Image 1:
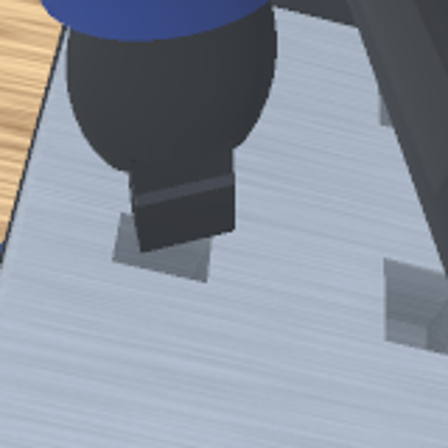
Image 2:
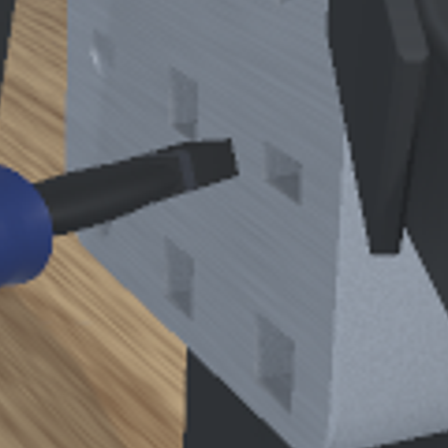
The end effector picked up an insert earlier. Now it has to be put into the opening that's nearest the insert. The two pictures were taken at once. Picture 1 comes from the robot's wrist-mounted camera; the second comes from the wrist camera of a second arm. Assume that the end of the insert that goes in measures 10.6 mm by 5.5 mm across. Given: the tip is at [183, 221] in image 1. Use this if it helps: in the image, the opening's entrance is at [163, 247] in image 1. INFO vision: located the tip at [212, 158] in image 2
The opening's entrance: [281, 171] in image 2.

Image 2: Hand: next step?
Swing the insert's tail end 7° up in the image and 15° away from the camera, pivoting on its tip. Twist it 19° clockwise, as seen from its tail end. Move the insert 3.4 mm down in the image and 1.5 mm away from the camera. Then slide it straight in.
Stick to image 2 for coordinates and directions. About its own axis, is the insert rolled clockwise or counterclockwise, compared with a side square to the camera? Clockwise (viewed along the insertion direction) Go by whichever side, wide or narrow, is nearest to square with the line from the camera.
Clockwise
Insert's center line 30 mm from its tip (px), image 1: [172, 35]
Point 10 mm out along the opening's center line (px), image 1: [183, 200]
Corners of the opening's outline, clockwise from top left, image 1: [121, 212], [212, 233], [207, 283], [111, 261]
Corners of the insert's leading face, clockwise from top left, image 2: [186, 142], [231, 138], [238, 174], [193, 176]
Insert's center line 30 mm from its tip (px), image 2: [50, 208]
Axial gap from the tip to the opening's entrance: 11.7 mm
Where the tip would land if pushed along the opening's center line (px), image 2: [282, 148]
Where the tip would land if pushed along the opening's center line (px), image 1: [159, 276]
